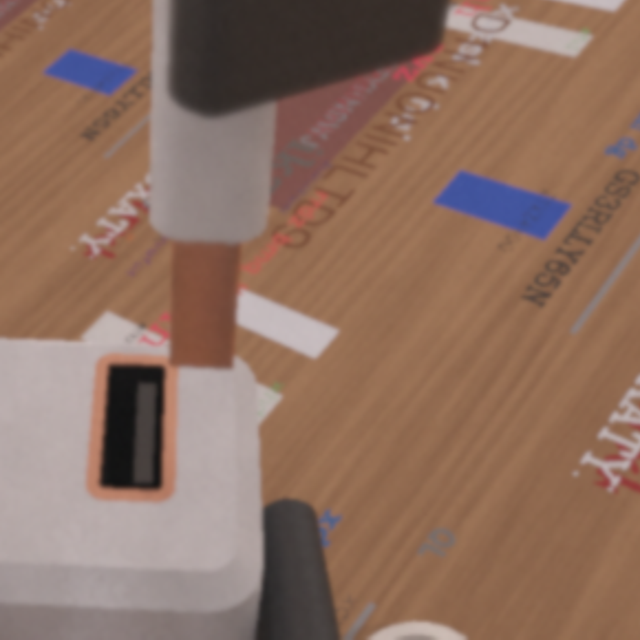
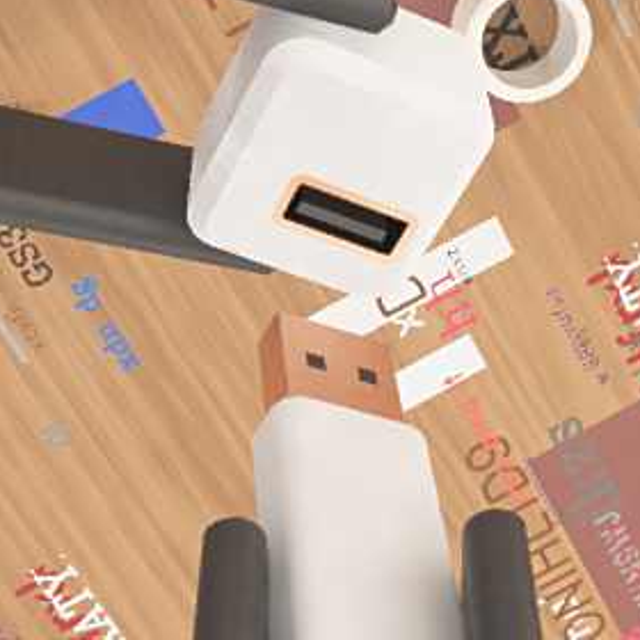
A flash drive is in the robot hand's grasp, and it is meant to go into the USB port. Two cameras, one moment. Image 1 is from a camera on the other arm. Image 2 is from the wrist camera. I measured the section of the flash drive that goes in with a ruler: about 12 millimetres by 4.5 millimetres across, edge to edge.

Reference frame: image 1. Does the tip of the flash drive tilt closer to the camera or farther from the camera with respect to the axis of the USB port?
closer
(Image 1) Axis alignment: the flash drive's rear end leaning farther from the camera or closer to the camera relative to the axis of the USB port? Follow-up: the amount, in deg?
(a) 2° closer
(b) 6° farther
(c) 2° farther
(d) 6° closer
b
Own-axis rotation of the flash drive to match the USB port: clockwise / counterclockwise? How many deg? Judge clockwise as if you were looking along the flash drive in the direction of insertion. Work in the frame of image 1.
1° counterclockwise
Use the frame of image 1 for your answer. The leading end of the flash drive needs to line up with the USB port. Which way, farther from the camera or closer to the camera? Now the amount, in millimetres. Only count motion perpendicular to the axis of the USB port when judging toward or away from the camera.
0.4 mm farther
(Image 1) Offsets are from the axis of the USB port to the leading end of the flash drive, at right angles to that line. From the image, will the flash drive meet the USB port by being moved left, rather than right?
Yes
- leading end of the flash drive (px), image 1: (202, 312)
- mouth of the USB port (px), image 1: (133, 424)
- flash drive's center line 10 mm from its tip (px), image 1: (208, 201)
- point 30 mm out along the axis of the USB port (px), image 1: (136, 130)
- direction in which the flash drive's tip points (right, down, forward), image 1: [0.00, 0.84, 0.55]
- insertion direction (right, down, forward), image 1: [0.00, 0.78, 0.63]
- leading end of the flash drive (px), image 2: (324, 342)
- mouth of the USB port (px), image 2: (345, 220)
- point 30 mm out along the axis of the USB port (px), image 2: (356, 435)
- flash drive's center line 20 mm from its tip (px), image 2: (349, 509)
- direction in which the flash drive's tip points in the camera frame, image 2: [-0.14, -0.55, 0.82]
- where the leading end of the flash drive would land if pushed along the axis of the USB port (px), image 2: (321, 254)
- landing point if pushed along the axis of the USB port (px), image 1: (196, 430)
